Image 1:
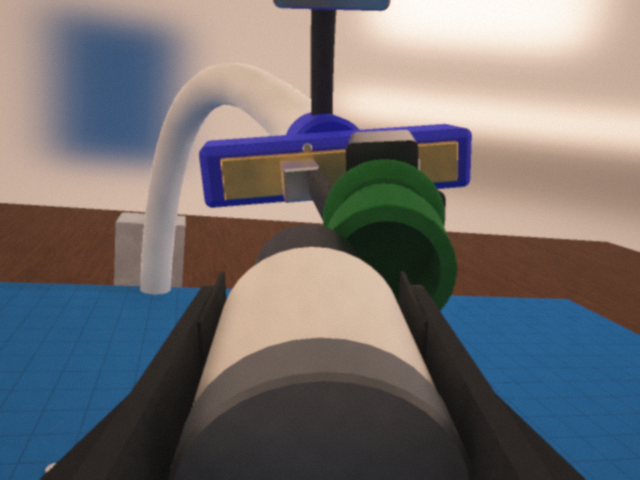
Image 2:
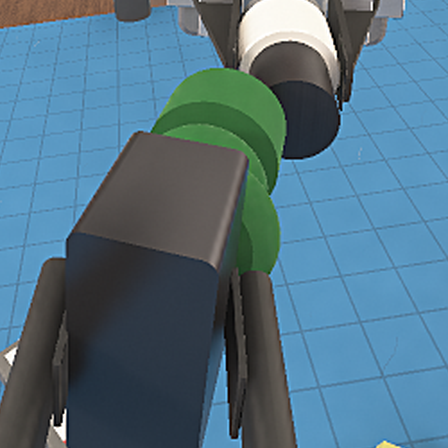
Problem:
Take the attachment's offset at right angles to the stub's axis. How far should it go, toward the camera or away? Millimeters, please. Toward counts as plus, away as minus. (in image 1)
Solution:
+5.0 mm
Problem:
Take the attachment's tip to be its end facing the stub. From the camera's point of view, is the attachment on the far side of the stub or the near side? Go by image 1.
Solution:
The far side
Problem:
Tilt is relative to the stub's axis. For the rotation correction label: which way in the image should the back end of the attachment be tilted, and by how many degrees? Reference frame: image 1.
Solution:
Left, 8°
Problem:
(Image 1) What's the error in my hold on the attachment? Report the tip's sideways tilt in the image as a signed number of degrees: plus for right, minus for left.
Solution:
-8°
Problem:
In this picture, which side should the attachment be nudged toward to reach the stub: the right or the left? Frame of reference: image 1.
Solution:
It should be nudged toward the left.
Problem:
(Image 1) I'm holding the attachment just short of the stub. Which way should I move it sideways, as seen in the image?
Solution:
Left.
